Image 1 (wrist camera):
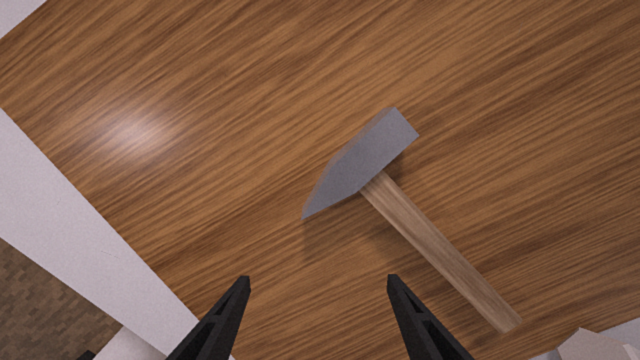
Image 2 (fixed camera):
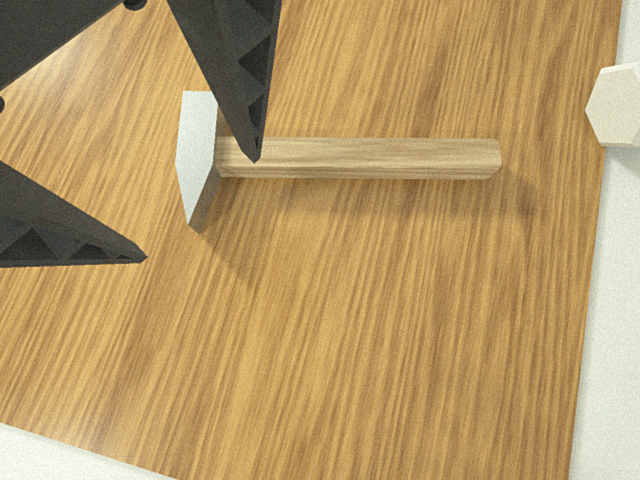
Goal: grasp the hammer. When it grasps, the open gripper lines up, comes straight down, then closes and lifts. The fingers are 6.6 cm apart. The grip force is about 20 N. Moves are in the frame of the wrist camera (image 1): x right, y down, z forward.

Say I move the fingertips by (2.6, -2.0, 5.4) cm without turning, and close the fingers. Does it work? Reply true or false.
false
